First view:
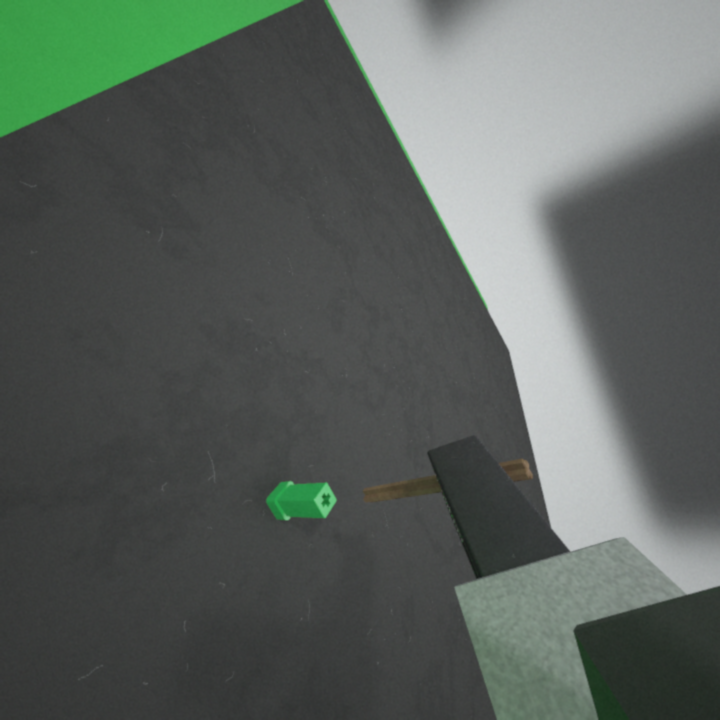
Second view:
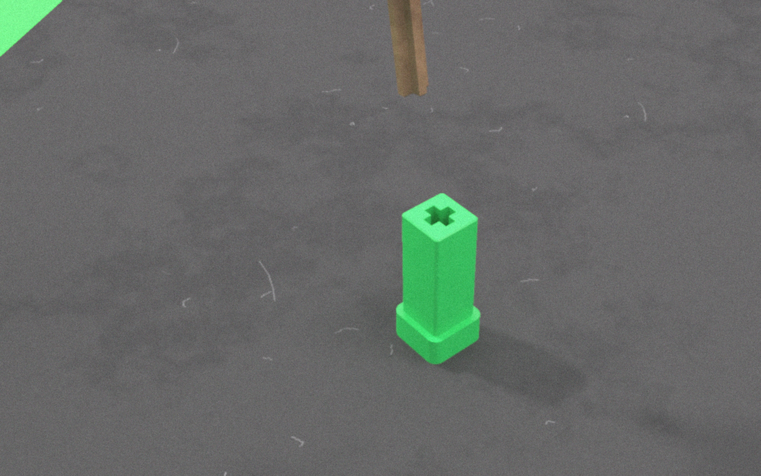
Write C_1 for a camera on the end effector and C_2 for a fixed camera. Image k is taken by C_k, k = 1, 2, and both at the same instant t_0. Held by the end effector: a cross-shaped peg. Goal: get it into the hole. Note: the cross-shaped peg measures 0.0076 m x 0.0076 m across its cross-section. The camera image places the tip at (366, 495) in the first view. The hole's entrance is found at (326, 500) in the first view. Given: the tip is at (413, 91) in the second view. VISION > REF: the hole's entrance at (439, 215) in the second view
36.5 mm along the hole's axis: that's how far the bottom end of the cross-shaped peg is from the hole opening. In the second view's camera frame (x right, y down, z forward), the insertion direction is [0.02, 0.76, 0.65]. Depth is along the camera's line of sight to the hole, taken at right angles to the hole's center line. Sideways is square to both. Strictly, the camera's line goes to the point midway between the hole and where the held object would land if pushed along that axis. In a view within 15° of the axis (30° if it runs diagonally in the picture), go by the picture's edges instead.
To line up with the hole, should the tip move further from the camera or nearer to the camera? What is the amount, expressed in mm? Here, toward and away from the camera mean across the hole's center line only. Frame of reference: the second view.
2.5 mm nearer

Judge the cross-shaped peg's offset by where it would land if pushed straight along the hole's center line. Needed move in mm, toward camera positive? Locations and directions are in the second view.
2.5 mm

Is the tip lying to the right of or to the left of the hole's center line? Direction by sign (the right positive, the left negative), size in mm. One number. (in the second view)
-6.8

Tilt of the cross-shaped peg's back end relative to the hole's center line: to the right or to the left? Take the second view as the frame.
left

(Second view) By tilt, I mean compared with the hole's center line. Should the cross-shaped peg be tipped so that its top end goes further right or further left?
right

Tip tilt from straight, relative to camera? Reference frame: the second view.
6° toward the camera.
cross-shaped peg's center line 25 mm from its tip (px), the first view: (404, 489)
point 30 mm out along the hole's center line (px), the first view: (364, 499)
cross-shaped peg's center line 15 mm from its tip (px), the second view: (407, 33)
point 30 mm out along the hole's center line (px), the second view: (441, 120)
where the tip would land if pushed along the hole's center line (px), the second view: (413, 209)
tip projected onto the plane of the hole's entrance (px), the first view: (318, 496)
